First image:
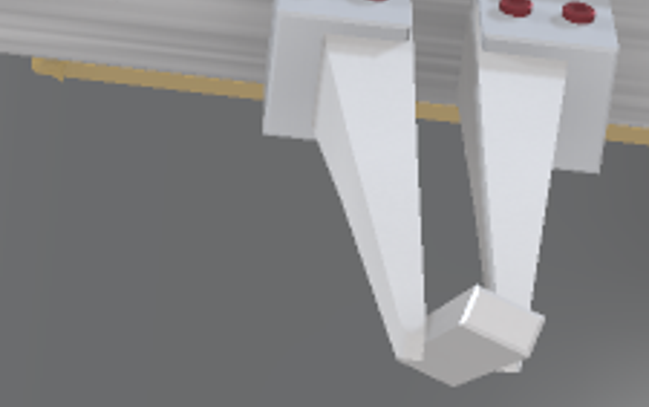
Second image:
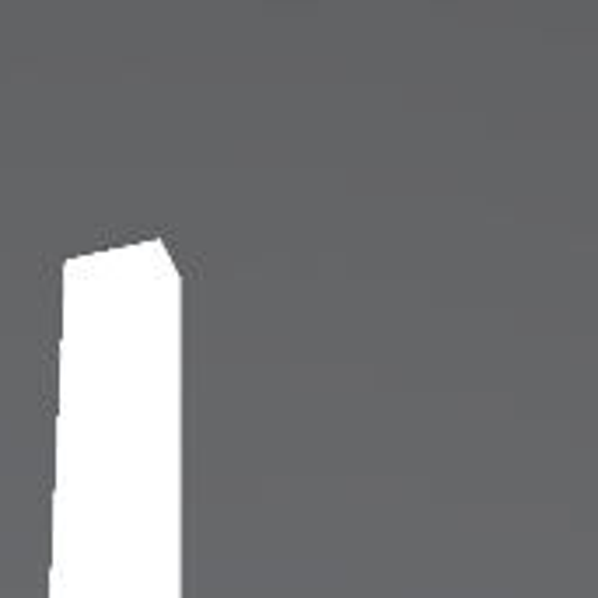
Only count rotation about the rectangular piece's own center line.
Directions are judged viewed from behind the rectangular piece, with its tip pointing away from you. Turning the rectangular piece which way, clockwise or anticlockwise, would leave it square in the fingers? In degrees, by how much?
19° clockwise
